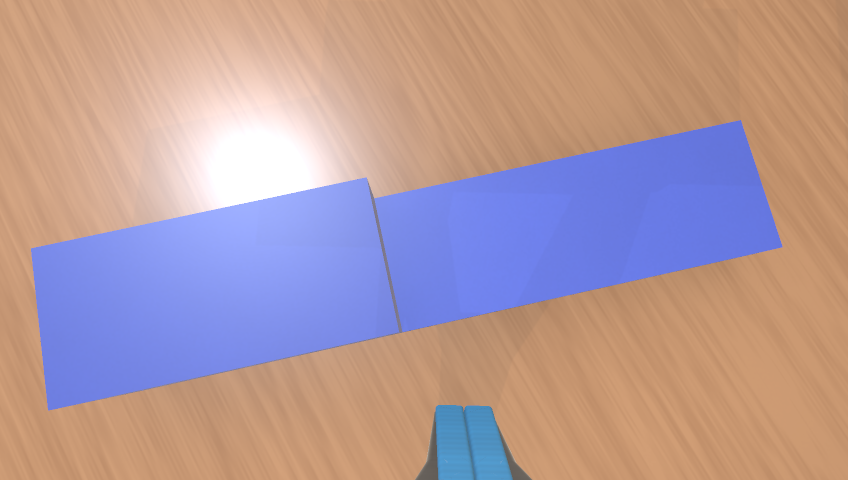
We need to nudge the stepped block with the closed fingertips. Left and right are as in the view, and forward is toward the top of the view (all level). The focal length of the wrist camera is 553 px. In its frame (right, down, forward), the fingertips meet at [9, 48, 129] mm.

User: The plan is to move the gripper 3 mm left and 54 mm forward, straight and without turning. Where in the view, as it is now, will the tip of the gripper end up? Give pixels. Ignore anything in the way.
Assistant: [449, 218]

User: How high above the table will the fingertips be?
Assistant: 12 mm

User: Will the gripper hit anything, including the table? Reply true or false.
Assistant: true

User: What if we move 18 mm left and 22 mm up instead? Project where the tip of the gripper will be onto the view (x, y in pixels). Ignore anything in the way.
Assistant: [378, 466]

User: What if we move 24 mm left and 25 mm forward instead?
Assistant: [361, 333]

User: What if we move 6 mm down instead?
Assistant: [460, 440]
